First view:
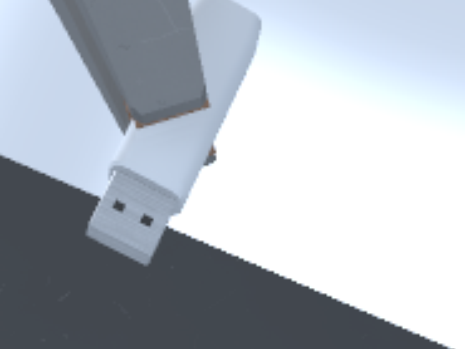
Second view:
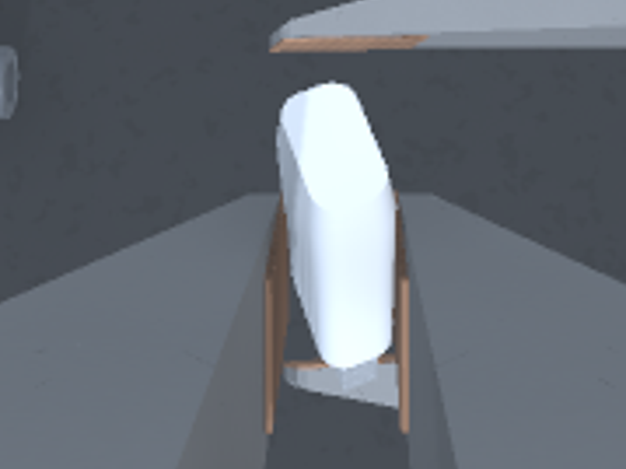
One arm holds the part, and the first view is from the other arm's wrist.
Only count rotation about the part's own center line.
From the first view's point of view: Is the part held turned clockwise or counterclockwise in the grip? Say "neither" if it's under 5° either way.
Clockwise
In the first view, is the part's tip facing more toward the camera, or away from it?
Toward
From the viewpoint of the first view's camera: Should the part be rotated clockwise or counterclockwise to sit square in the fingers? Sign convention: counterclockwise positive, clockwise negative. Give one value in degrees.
+21
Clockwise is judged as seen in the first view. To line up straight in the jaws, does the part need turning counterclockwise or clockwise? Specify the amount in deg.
21° counterclockwise
